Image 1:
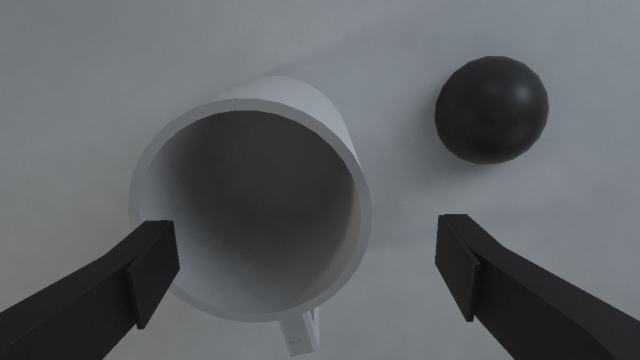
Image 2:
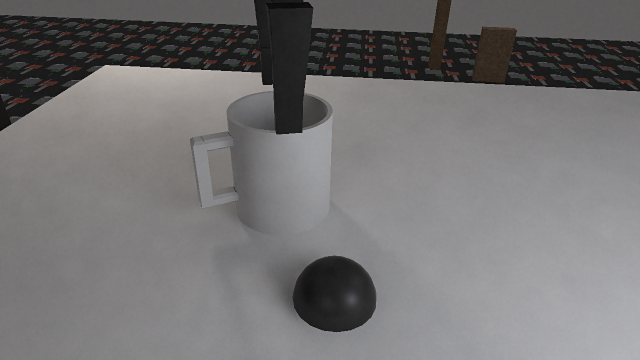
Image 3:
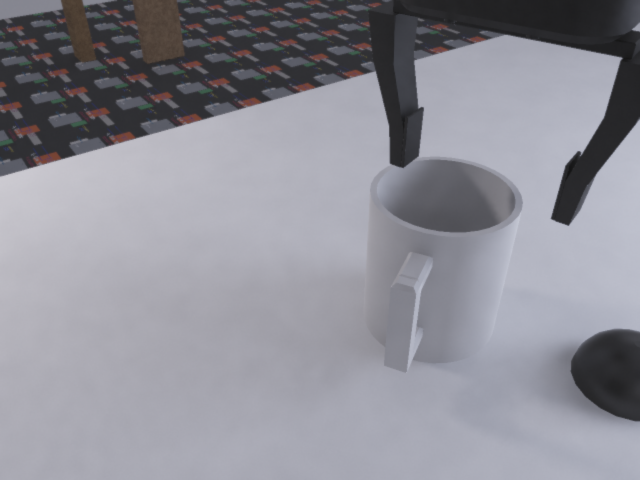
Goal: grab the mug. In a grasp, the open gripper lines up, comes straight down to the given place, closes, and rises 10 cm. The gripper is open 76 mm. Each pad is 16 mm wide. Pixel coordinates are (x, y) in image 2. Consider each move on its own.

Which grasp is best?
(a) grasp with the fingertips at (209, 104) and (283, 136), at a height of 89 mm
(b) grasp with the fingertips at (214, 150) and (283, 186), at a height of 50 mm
(b)

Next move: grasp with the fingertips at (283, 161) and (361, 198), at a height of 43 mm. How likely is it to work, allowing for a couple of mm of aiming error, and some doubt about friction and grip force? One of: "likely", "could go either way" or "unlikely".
likely

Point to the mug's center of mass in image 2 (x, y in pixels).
(274, 169)

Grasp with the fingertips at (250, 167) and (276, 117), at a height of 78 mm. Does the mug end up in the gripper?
Yes.

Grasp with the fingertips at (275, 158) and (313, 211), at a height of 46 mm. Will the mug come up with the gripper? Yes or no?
Yes

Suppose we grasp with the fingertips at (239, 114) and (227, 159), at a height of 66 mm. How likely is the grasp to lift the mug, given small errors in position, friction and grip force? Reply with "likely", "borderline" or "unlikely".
likely
